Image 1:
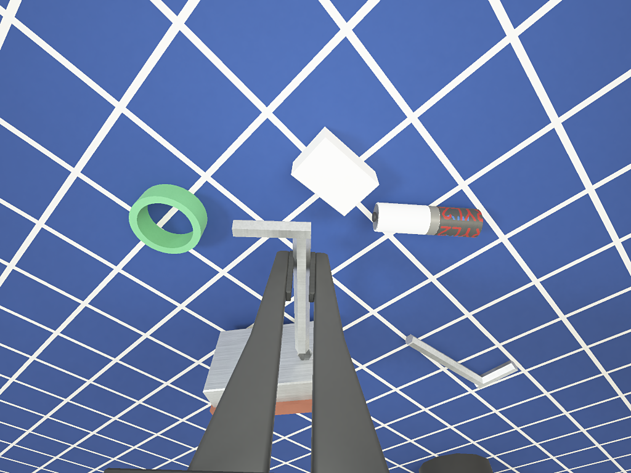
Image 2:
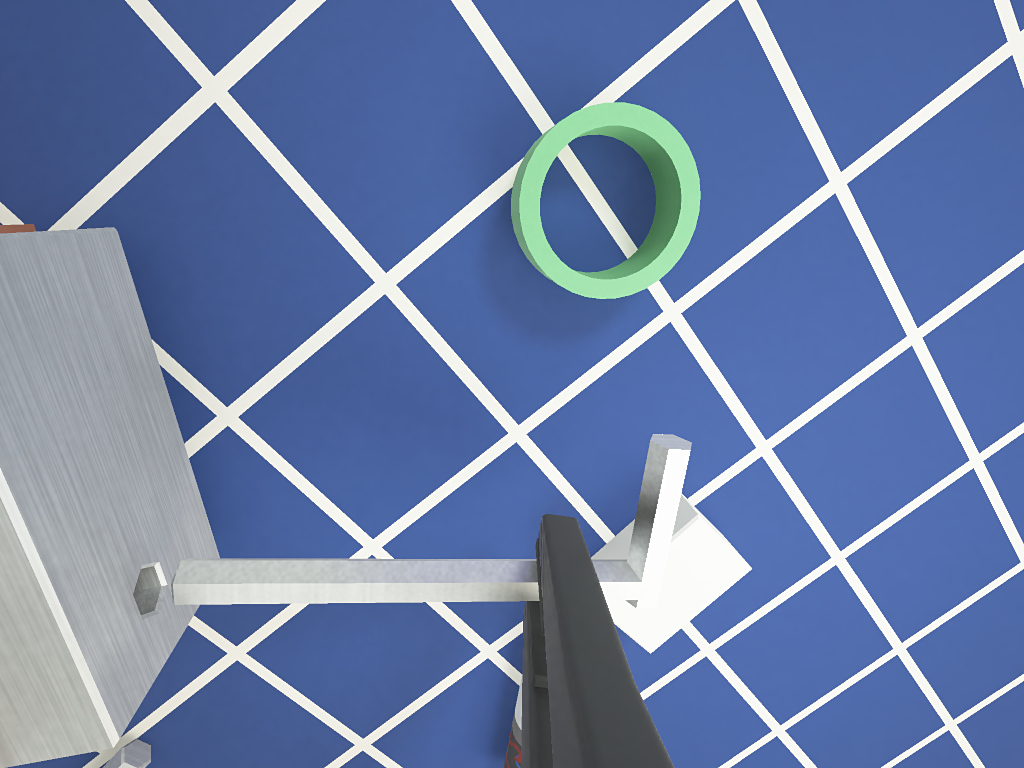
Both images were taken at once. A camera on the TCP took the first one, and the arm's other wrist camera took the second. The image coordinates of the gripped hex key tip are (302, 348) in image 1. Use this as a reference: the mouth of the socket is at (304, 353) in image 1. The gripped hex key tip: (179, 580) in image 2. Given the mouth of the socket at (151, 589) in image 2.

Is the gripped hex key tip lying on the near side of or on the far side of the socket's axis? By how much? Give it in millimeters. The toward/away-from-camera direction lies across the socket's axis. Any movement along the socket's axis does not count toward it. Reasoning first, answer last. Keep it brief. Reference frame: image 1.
Image 1: tip at (302, 348), socket at (304, 353)
Image 2: tip at (179, 580), socket at (151, 589)
Let g be the gap along the axis, d the offset away from image 1's camera, and s the offset to the right in image 1
s ≈ -0.6 mm
In image 1 it looks 3.1 mm out along the axis: 0.59 g + 0.81 d = 3.1
In image 2 it looks 3.9 mm out along the axis: 0.87 g + 0.3 d + 0.38 s = 3.9
Solving: g = 4.6 mm, d = 0.5 mm
Final answer: 0.5 mm to the far side
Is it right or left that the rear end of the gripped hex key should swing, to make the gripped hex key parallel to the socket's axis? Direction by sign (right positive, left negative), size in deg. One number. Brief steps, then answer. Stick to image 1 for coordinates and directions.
Tip at (302, 348)
50 mm back along its center line: (301, 284)
If it were straight, that would be at (281, 286)
The difference has a component of 20.3 px right
At about 2.11 px/mm, that's 20.3 / 2.11 = 9.6 mm
Its rear end leans asin(9.6 / 50) = 11° that way, so its tip points left
Final answer: -11
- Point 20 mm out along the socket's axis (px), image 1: (297, 331)
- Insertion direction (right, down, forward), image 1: [0.18, 0.79, 0.58]
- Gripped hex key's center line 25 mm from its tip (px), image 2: (336, 580)
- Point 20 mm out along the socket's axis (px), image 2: (276, 570)
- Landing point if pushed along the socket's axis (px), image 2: (150, 585)
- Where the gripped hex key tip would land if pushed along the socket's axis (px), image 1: (303, 353)
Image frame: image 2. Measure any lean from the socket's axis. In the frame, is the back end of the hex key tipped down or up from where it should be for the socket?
down
